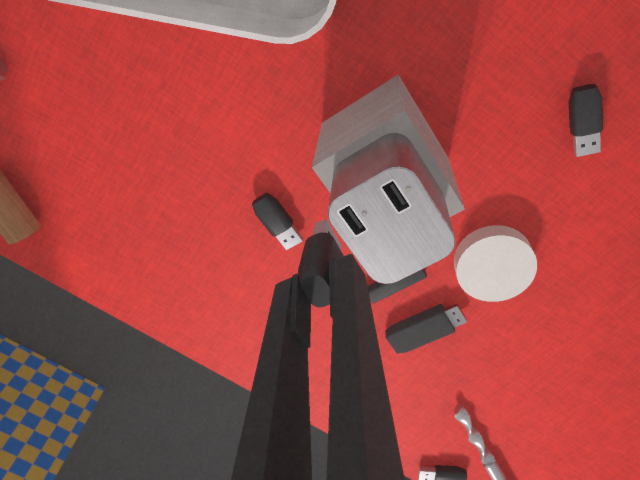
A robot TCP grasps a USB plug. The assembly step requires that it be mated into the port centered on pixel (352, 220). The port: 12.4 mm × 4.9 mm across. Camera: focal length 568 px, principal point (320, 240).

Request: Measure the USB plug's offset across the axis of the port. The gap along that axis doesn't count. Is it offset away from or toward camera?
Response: Toward
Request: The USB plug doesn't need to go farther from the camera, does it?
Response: Yes, it does.
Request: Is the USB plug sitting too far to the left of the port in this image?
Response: Yes
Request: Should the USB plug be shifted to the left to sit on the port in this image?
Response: No
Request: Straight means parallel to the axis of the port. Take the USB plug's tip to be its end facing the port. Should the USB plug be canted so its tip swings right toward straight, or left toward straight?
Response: Left
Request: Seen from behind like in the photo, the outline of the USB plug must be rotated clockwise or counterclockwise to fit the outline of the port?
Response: counterclockwise
